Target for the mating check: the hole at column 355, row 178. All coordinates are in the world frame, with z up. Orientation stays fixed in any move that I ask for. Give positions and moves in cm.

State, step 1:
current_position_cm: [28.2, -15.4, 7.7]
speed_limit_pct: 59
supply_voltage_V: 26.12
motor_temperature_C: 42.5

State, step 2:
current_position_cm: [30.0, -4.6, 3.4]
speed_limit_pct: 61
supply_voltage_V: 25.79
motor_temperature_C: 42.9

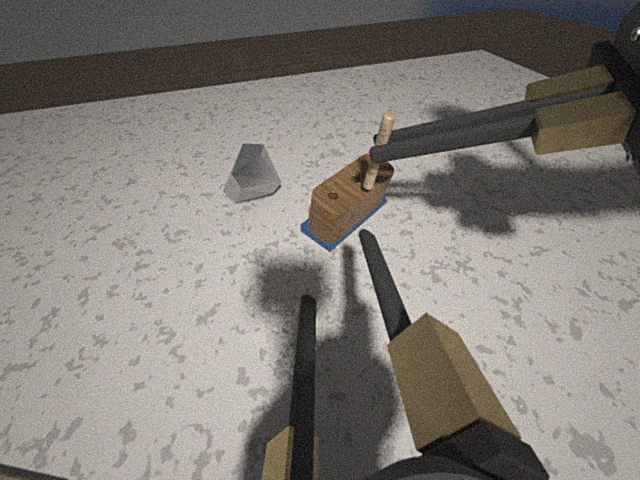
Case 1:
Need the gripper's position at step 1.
[28.2, -15.4, 7.7]

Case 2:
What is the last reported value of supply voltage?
25.79 V

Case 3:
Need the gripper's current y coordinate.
-4.6 cm
